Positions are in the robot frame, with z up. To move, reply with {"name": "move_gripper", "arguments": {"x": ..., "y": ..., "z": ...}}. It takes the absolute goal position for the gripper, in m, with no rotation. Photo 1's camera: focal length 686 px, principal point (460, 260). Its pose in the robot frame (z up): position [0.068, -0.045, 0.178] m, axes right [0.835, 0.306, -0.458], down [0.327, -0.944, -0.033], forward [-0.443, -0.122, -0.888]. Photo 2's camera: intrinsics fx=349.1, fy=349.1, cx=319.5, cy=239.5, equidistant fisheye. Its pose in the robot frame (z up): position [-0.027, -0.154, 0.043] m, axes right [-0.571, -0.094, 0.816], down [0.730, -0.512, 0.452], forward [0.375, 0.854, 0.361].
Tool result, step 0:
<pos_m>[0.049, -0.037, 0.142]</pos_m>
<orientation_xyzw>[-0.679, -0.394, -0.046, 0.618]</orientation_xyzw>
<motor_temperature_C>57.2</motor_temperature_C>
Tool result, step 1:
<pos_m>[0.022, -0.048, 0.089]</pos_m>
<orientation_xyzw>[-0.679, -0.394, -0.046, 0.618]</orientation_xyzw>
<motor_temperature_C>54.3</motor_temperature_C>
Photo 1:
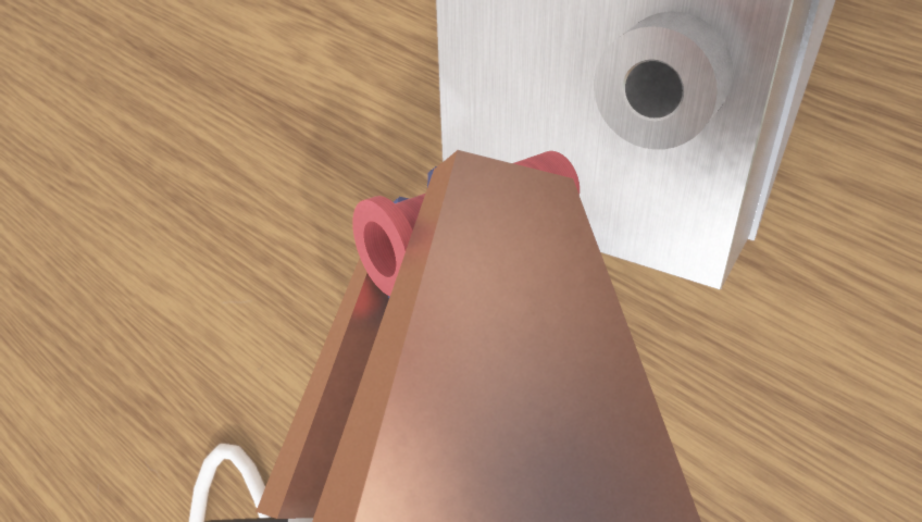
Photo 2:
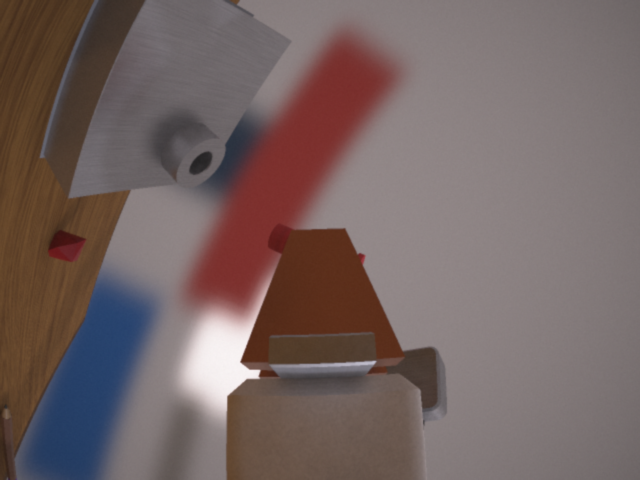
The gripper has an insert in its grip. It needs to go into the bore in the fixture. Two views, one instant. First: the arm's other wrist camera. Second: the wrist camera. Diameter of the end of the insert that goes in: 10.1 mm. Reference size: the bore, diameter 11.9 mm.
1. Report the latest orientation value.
[-0.679, -0.394, -0.046, 0.618]
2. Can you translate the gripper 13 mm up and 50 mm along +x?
{"name": "move_gripper", "arguments": {"x": 0.072, "y": -0.048, "z": 0.102}}
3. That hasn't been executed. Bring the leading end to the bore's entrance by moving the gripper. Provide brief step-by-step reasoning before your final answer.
Now at [0.022, -0.048, 0.089]
Move by [-0.001, 0.024, -0.037]
x: 0.022 - 0.001 = 0.021
y: -0.048 + 0.024 = -0.024
z: 0.089 - 0.037 = 0.052
So: {"name": "move_gripper", "arguments": {"x": 0.021, "y": -0.024, "z": 0.052}}
